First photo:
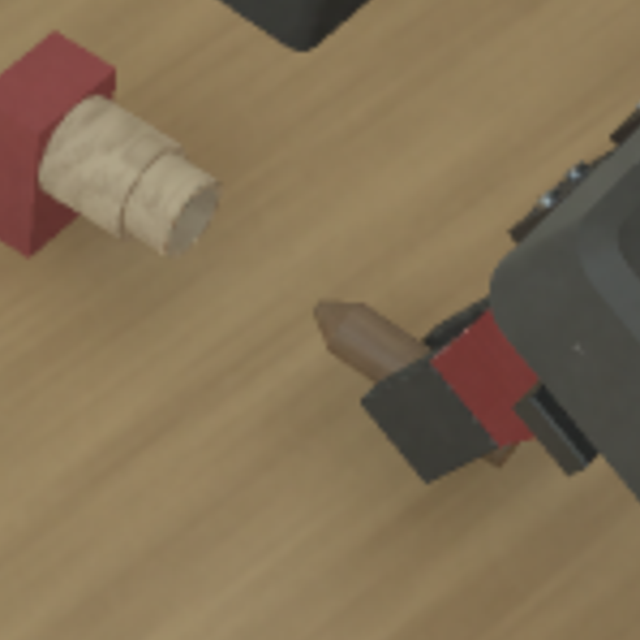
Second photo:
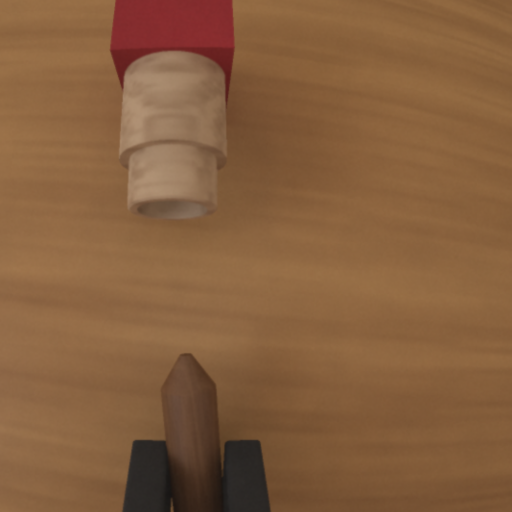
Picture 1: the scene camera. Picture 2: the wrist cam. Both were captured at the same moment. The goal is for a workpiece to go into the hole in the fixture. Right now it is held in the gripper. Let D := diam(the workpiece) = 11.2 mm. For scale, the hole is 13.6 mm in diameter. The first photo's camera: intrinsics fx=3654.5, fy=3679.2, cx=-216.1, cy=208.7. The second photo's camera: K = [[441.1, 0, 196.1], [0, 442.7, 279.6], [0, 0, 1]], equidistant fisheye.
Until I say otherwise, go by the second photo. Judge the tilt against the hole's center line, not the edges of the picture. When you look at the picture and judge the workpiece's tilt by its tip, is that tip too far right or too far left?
The tip is too far left.

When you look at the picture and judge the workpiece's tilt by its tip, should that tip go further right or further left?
The tip should go further right.

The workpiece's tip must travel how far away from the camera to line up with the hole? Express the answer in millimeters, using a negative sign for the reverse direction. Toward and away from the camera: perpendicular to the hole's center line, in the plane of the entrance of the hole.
-5.6

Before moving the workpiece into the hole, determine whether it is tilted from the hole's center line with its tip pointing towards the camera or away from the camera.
towards

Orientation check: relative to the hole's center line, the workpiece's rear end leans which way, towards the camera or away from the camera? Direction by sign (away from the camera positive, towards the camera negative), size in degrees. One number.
+9
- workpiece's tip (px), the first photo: (316, 306)
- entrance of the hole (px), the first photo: (194, 219)
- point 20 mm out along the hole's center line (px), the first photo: (278, 272)
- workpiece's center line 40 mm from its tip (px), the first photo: (494, 429)
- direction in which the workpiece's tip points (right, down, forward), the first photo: [-0.78, -0.55, 0.30]
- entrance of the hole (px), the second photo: (172, 210)
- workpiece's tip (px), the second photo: (185, 354)
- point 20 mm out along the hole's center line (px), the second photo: (171, 315)
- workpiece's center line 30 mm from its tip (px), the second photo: (196, 487)
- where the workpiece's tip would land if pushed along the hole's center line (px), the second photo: (186, 217)
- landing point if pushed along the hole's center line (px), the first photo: (199, 233)
